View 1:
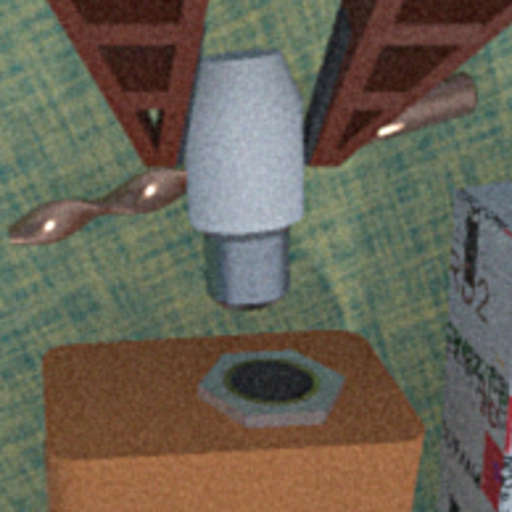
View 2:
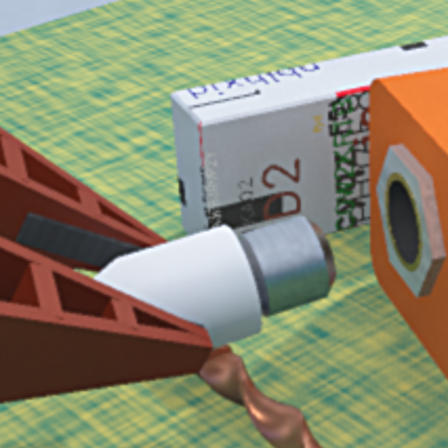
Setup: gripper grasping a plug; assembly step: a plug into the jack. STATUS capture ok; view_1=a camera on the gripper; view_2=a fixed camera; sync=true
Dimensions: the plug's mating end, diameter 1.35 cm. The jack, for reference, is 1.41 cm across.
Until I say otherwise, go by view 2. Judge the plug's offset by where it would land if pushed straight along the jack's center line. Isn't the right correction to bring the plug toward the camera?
No
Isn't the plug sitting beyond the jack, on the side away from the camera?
No
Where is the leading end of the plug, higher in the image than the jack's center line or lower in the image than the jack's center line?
Lower
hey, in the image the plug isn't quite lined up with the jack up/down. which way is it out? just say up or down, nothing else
down
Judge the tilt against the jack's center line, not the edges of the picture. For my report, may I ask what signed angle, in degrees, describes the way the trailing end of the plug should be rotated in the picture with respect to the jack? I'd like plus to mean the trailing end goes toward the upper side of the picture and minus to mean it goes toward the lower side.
+6°
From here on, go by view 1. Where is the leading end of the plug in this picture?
(248,300)
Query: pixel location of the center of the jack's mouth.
(271,381)
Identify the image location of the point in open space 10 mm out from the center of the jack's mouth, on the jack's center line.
(275,328)
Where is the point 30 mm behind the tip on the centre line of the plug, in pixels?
(242,112)
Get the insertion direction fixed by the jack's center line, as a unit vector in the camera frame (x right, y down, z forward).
[0.05, 0.85, 0.52]
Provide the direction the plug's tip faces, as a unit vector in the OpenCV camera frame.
[0.12, 0.89, 0.44]
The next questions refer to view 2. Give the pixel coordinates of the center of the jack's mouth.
(403,222)
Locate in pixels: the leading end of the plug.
(324,253)
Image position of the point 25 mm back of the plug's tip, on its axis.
(173,301)
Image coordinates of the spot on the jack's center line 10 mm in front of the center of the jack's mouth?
(345,233)
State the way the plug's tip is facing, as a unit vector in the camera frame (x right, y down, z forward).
[0.90, -0.30, 0.30]
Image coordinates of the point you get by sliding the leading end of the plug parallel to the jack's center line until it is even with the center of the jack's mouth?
(414,235)
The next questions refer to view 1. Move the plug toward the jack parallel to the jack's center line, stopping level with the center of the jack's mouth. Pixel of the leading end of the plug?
(243,382)
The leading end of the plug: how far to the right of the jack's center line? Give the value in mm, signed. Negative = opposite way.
-4.7
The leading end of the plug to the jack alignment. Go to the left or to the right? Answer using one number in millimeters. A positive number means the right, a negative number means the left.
4.7
